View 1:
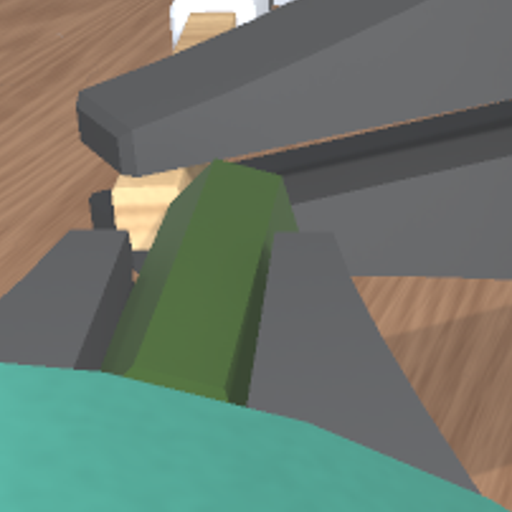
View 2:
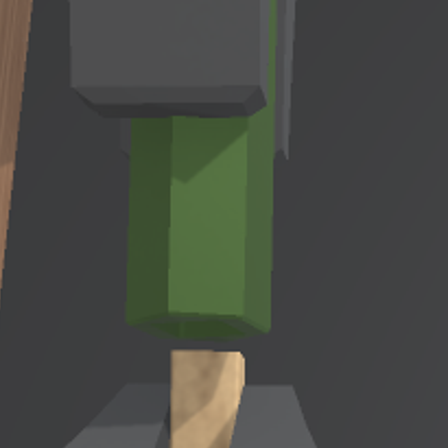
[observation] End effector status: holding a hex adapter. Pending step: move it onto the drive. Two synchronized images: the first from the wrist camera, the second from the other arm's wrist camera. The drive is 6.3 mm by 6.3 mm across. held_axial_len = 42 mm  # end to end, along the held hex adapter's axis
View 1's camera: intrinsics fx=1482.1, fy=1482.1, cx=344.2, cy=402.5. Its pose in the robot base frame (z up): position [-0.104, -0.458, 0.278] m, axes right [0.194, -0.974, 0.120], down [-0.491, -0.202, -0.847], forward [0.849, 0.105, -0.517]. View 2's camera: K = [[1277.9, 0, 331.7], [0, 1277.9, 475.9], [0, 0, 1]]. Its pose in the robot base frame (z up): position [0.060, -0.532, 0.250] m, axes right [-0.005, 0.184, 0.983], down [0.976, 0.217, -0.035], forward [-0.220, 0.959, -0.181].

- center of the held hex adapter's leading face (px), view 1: (236, 219)
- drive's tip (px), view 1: (148, 218)
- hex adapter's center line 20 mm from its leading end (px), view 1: (206, 309)
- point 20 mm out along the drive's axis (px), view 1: (116, 306)
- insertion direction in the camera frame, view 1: [0.02, -0.48, 0.88]
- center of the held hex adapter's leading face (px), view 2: (198, 329)
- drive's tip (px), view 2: (209, 355)
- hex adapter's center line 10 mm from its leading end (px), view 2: (201, 218)
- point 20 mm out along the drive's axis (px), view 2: (213, 147)
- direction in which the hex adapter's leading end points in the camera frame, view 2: [-0.02, 1.00, -0.08]
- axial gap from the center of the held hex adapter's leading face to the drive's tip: 1.2 mm
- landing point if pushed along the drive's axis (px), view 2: (198, 342)
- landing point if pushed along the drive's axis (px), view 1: (237, 214)
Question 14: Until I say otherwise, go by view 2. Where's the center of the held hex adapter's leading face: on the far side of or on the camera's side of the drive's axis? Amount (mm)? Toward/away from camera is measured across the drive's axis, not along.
8.5 mm to the camera's side
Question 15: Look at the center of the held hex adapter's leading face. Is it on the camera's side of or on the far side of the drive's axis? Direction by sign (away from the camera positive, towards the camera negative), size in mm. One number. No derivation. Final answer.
-8.5
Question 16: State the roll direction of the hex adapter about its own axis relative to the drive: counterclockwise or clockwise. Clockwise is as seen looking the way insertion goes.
clockwise
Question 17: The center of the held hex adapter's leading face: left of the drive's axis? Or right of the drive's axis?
left
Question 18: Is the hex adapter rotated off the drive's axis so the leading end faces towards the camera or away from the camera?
towards
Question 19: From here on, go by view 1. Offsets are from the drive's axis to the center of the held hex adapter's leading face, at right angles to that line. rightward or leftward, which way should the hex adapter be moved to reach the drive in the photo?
leftward
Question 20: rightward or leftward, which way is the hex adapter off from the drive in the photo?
rightward
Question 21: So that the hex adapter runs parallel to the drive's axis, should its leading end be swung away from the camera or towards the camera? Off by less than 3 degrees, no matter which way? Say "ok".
ok
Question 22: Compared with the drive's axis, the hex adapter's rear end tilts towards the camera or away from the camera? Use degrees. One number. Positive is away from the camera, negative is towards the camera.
1
